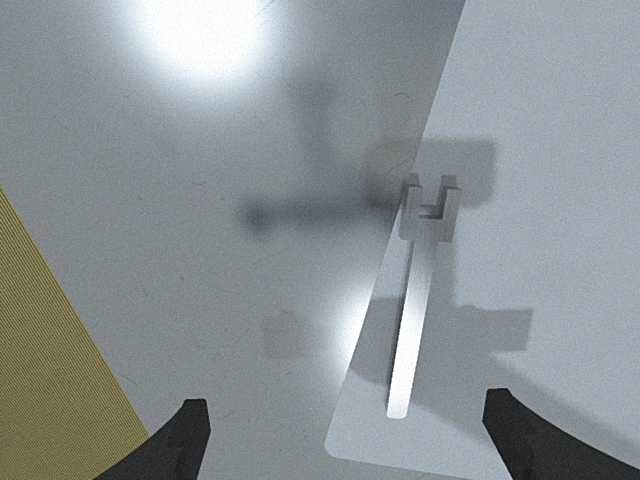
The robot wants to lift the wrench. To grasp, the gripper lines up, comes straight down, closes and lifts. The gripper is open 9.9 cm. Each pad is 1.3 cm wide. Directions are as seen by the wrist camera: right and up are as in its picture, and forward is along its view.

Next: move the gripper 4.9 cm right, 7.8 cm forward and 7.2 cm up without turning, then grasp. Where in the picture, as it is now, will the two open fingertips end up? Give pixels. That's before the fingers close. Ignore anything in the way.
[336, 224] and [512, 218]

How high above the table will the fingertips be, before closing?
0.5 cm

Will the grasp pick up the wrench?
Yes.

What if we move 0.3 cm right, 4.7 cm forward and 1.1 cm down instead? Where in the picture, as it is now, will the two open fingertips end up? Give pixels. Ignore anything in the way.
[242, 393] and [448, 386]
